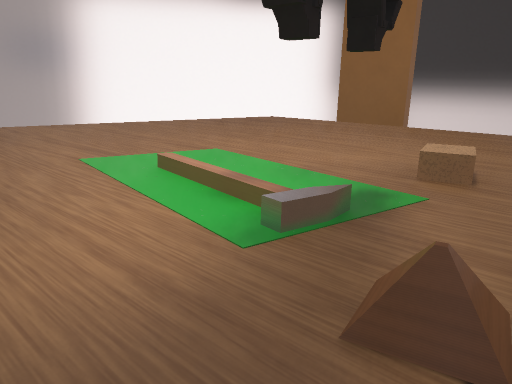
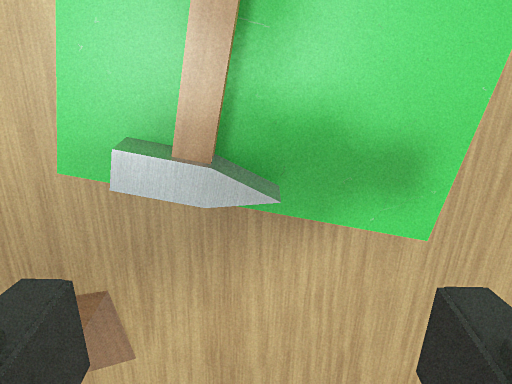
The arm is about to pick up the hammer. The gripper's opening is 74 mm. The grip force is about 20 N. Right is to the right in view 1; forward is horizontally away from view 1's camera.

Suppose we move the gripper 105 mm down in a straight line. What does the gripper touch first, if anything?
The hammer
